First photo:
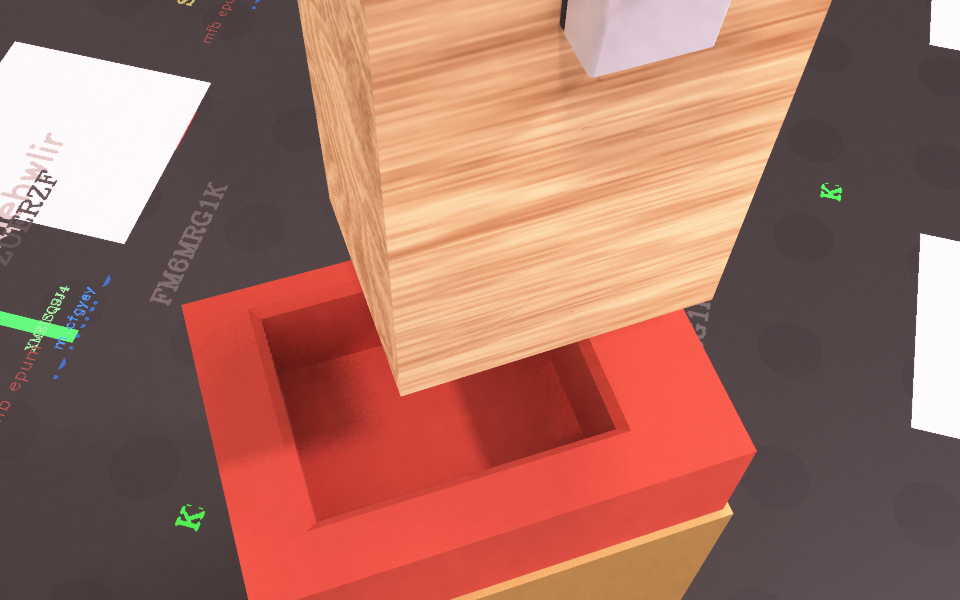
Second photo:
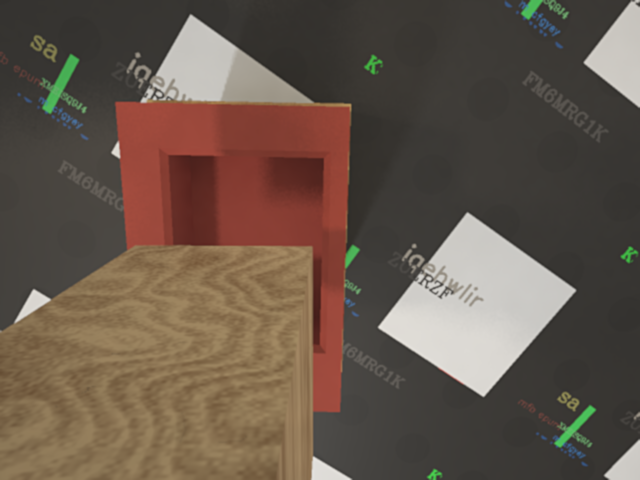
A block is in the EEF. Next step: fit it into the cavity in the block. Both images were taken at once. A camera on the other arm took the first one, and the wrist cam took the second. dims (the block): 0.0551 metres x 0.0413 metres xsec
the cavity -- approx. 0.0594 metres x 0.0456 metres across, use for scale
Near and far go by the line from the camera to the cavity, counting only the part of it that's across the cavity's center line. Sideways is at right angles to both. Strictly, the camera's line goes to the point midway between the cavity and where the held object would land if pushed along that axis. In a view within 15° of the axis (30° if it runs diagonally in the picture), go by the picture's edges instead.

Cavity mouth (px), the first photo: (433, 368)
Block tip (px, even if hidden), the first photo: (515, 250)
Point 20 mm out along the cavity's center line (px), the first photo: (431, 315)
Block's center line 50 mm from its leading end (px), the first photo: (535, 39)
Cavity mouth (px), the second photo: (246, 256)
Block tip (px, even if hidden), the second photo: (229, 352)
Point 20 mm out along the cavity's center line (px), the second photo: (235, 276)
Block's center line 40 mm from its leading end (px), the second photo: (182, 460)
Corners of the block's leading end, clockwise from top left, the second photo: (140, 247), (309, 248), (310, 447), (158, 445)
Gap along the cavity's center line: 32.7 mm
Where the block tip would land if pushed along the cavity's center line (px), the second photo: (249, 305)
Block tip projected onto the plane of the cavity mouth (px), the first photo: (508, 344)
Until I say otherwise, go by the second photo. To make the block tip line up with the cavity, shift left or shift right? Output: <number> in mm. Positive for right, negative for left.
-7.1
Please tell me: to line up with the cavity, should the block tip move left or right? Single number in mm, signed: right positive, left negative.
-7.1
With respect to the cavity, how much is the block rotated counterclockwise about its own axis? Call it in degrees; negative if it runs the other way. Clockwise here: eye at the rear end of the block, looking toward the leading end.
1
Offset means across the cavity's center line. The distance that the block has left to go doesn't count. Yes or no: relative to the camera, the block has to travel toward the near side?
Yes
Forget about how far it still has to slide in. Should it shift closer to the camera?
Yes
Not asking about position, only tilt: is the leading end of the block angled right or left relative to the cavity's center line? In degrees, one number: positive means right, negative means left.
1
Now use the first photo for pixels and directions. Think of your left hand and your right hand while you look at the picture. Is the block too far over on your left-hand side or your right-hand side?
It's too far over on the right-hand side.
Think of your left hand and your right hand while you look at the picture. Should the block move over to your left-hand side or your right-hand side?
It should move over to the left-hand side.
